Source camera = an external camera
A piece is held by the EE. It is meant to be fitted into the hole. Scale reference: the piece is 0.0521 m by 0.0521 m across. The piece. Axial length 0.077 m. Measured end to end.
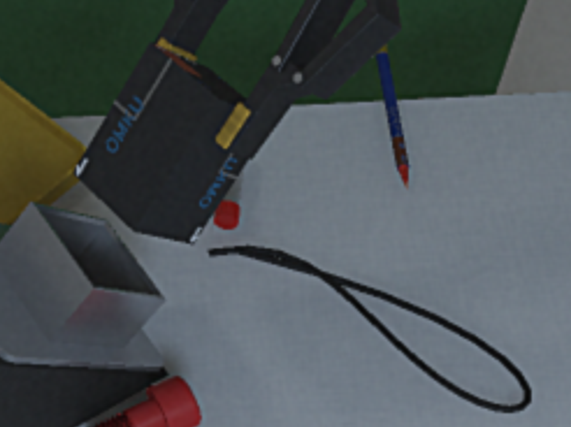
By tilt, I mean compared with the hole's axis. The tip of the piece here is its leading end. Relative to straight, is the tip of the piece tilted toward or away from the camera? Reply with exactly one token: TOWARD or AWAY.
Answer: TOWARD

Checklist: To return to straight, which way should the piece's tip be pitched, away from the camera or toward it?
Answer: The tip should be pitched 4° away from the camera.

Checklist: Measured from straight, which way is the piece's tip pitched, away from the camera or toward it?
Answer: The tip is pitched 4° toward the camera.

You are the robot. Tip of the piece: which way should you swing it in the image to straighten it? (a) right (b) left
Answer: b
